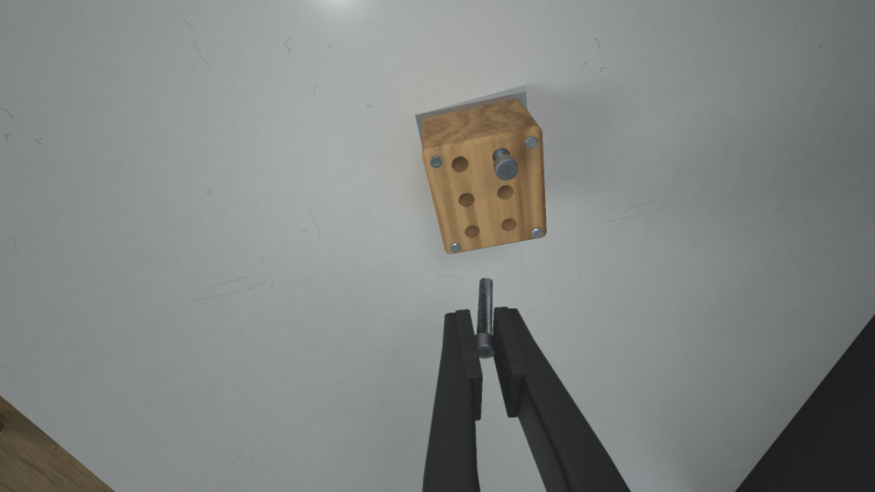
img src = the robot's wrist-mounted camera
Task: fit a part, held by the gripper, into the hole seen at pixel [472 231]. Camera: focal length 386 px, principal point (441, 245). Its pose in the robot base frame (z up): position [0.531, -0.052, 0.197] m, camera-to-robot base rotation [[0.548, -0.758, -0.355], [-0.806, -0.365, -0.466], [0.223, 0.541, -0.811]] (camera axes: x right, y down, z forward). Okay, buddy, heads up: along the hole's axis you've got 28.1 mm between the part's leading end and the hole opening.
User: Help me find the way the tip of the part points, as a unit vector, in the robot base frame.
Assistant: [0.31, -0.19, -0.93]

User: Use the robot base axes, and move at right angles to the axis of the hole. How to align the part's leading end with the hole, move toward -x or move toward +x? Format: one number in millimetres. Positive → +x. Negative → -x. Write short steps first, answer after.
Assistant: Move to the right ≈ -1.8 mm, along [0.71, -0.68, 0.19]
Move further from the camera ≈ -8.2 mm, along [-0.69, -0.73, 0.00]
x: -1.8 × 0.71 + -8.2 × -0.69 = 4.4 mm
Answer: 4.4

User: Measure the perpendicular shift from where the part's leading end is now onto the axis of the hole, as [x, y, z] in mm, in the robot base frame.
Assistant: [4.4, 7.2, -0.4]

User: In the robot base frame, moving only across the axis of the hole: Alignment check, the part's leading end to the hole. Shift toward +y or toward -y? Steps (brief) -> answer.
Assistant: Move to the right ≈ -1.8 mm, along [0.71, -0.68, 0.19]
Move further from the camera ≈ -8.2 mm, along [-0.69, -0.73, 0.00]
y: -1.8 × -0.68 + -8.2 × -0.73 = 7.2 mm
Answer: +y

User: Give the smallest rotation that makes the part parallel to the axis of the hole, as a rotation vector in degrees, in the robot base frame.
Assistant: [4, 10, -1]

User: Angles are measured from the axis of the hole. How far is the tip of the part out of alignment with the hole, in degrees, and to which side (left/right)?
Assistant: 10 degrees, right

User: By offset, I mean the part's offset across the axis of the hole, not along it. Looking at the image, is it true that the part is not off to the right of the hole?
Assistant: No

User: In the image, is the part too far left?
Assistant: No

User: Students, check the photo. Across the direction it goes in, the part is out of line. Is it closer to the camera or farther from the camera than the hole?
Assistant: Farther

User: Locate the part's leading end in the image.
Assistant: (486, 281)

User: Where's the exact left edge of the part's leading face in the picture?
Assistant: (479, 282)

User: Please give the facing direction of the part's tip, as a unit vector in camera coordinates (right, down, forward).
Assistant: [0.11, -0.67, 0.74]

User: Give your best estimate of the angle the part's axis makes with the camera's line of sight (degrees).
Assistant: 47

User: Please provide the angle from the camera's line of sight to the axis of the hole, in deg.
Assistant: 34

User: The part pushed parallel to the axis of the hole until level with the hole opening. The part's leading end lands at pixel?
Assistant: (478, 244)
